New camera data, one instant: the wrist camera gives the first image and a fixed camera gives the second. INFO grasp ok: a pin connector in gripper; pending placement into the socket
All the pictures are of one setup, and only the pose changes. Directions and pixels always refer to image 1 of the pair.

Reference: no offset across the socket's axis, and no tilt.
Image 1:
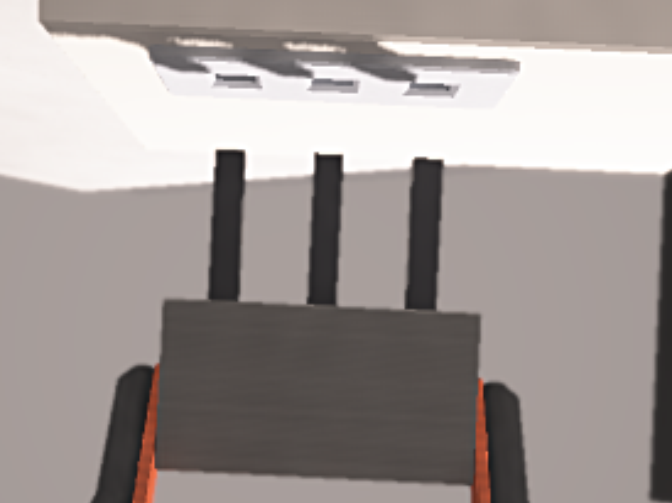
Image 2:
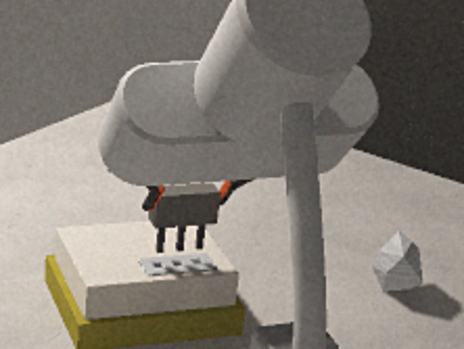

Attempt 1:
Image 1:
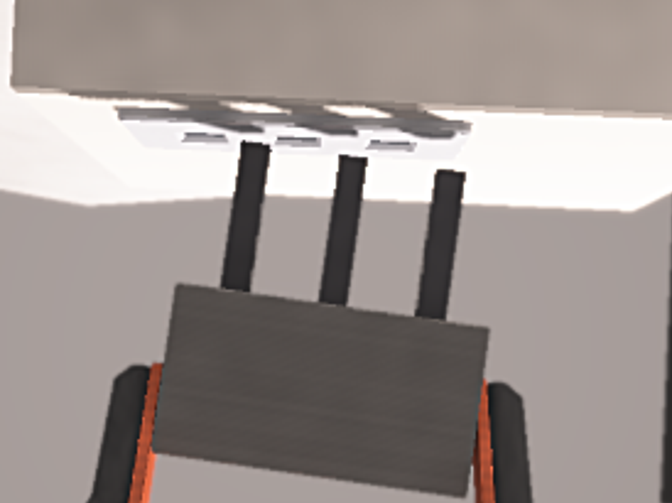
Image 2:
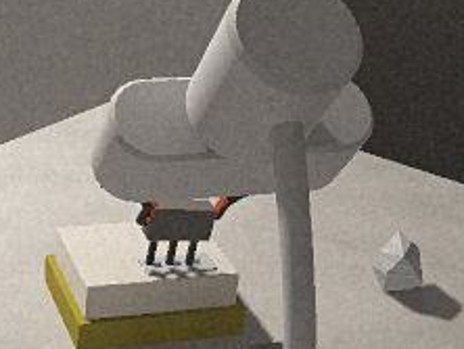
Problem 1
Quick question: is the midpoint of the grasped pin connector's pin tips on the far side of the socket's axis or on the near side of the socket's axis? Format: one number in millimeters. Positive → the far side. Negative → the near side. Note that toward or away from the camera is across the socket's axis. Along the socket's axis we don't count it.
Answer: -5.0
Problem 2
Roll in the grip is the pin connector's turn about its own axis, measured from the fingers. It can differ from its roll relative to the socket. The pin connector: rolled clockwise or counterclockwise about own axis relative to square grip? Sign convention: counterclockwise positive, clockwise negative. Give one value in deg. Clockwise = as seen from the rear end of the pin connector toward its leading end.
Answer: 0
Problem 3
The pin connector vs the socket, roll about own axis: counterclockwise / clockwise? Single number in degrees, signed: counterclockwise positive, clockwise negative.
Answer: -1
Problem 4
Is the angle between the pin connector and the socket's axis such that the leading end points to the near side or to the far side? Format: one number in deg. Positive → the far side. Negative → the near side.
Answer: 2
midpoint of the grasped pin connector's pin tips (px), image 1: x=353, y=158
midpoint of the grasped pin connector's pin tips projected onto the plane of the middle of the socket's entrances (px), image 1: x=354, y=136

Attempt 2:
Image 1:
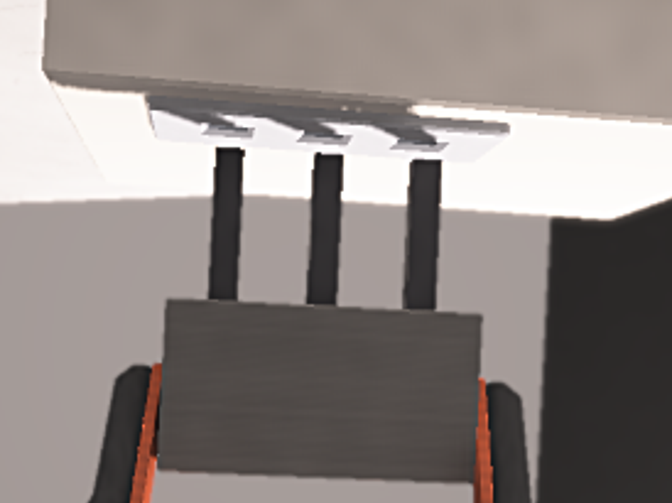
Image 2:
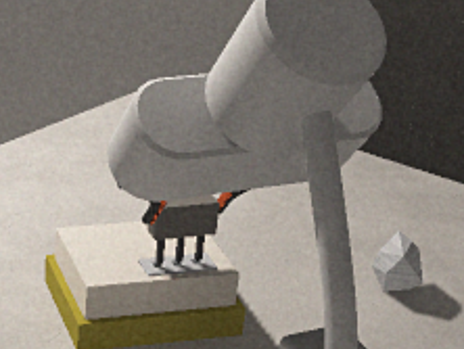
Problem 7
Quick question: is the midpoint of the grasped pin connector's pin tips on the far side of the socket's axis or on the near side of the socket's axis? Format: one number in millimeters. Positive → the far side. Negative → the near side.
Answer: -2.3
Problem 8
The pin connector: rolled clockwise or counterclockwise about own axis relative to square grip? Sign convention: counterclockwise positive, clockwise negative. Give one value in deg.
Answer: -5
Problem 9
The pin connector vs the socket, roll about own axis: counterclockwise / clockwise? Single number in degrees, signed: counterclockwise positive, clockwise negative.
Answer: 1
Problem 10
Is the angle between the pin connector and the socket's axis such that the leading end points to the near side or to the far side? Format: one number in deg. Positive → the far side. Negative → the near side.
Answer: -1
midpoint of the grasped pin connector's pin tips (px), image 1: x=328, y=155
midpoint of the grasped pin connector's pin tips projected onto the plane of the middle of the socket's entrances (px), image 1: x=329, y=135

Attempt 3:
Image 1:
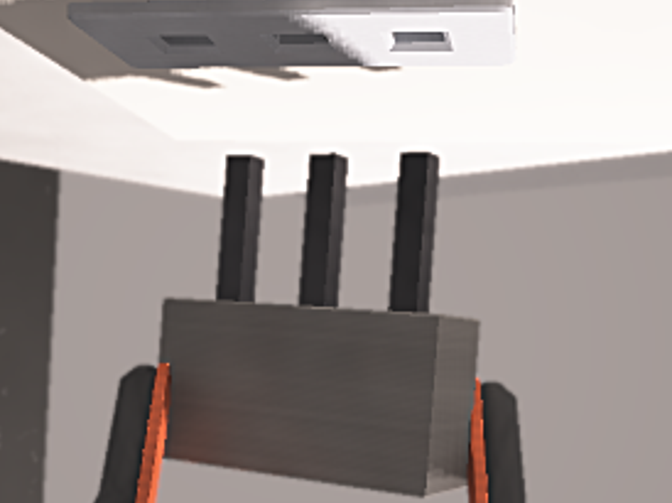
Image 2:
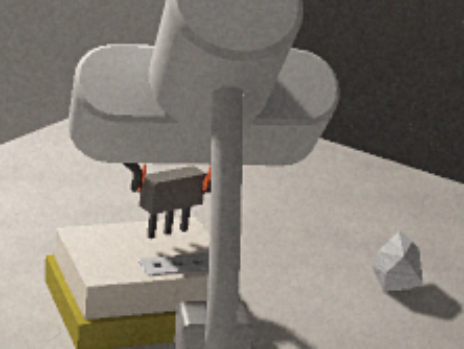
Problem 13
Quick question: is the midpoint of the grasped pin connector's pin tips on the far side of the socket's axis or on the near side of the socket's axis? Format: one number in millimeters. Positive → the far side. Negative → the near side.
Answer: 23.0
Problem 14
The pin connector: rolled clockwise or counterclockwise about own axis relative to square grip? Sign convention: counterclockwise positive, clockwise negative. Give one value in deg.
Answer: 28
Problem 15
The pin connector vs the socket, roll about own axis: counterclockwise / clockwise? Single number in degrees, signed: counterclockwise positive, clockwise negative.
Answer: 17
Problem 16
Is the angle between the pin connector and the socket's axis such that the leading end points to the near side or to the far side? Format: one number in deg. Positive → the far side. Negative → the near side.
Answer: -1
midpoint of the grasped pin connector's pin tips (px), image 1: x=329, y=155
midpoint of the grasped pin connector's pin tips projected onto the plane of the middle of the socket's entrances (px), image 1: x=331, y=98

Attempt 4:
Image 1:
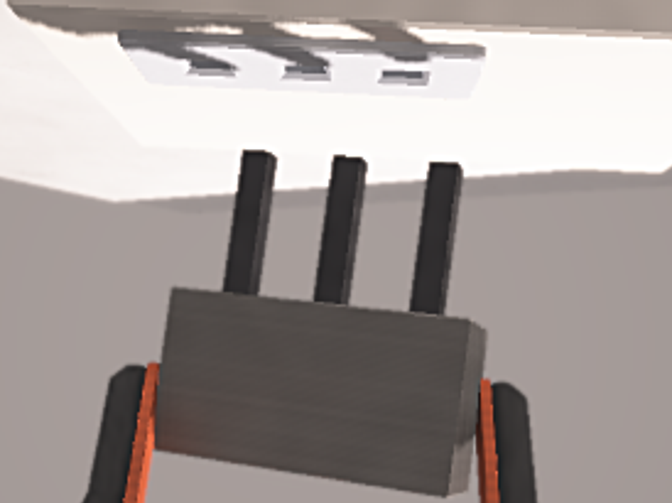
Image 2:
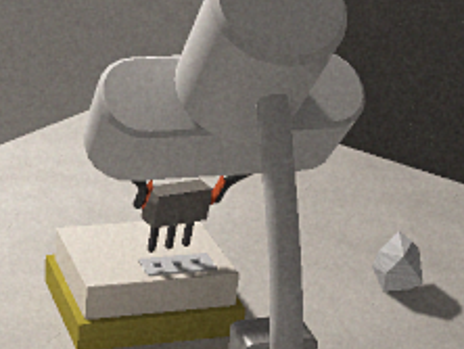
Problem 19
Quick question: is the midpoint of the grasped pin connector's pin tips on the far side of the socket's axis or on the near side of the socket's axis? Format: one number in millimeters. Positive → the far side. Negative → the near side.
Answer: 0.9
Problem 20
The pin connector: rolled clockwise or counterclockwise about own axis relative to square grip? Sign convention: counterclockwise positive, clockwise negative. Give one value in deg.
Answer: 18
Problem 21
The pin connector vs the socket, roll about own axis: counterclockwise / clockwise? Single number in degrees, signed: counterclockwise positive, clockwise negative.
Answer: 15
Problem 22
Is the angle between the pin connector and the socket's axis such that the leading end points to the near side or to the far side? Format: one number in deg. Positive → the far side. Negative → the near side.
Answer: 1
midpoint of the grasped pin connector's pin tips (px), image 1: x=350, y=158
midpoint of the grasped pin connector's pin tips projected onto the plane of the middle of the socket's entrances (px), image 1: x=355, y=78

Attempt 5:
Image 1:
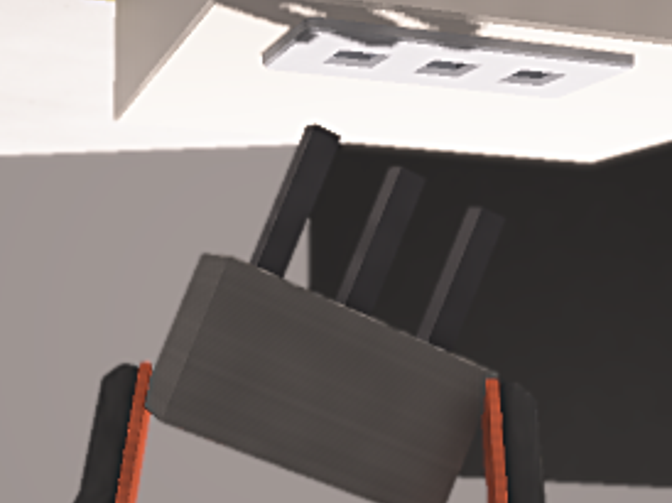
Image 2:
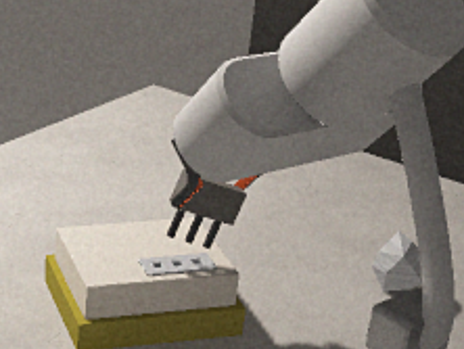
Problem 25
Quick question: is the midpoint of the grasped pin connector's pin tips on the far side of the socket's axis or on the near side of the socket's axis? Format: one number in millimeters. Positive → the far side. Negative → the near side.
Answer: -2.0
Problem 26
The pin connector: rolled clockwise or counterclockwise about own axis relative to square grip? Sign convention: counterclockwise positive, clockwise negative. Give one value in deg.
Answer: -21
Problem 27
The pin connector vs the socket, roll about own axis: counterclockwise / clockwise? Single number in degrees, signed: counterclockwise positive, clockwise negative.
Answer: -2
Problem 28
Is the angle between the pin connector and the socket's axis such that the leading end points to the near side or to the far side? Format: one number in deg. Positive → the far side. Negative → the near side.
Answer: 4
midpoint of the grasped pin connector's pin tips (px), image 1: x=407, y=173
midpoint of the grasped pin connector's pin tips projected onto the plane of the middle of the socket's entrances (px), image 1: x=409, y=65
